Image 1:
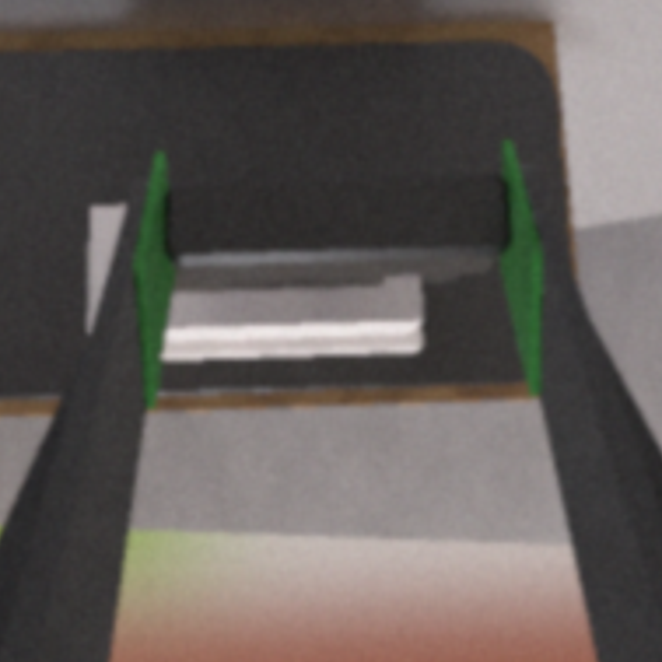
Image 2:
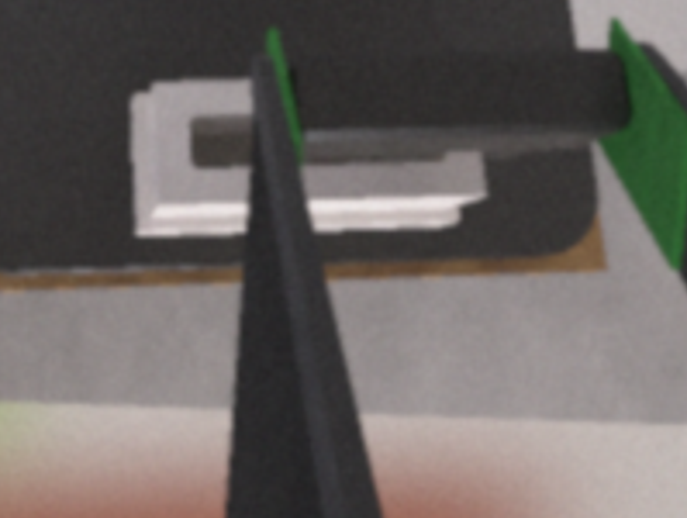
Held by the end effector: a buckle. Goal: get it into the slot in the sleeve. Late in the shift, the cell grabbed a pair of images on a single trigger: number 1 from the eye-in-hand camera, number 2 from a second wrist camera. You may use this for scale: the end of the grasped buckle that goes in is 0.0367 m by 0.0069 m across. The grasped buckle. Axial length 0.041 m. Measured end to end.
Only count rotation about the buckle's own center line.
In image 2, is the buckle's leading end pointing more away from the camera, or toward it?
Away
